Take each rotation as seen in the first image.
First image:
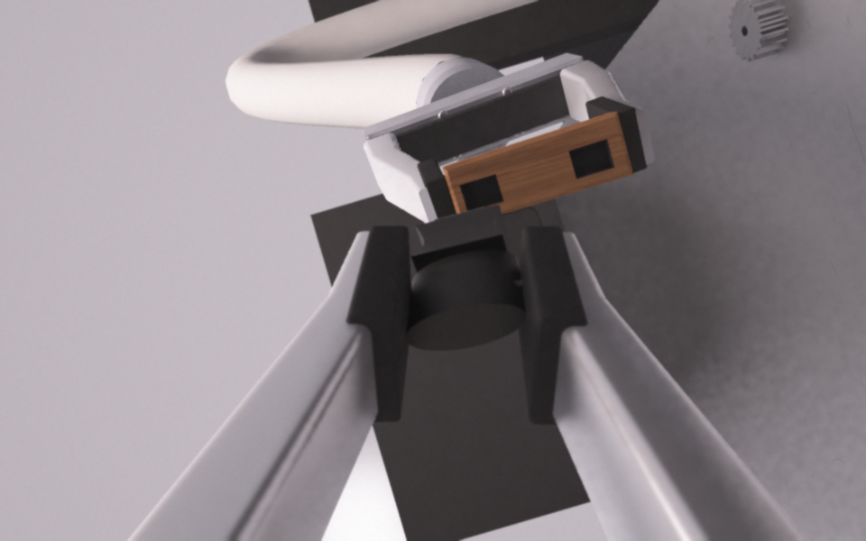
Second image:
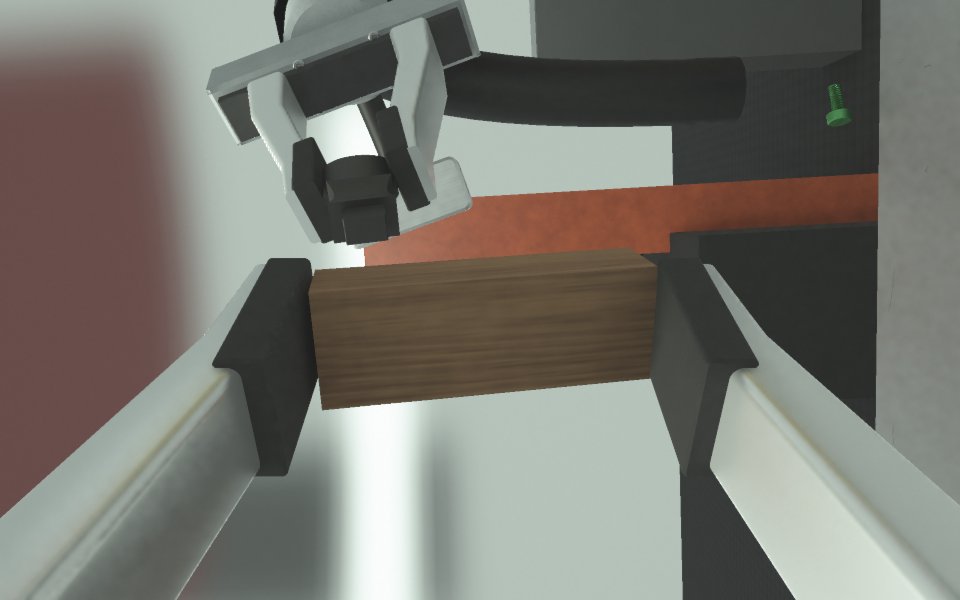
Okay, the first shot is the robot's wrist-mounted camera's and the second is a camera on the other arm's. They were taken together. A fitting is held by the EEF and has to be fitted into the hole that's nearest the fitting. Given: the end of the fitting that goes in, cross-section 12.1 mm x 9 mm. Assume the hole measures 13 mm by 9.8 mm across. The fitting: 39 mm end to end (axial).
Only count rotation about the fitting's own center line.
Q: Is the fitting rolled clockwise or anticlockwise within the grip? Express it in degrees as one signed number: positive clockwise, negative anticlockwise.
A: -15.7

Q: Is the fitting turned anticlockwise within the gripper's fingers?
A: yes
